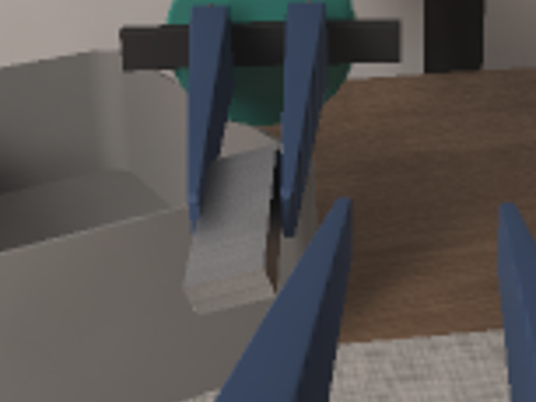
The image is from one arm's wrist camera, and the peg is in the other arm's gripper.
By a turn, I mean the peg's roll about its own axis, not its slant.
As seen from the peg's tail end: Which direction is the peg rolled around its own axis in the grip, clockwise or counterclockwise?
clockwise

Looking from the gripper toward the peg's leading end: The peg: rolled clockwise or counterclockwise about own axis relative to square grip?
clockwise

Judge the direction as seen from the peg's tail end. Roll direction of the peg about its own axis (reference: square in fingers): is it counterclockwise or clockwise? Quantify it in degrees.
clockwise, 16 degrees
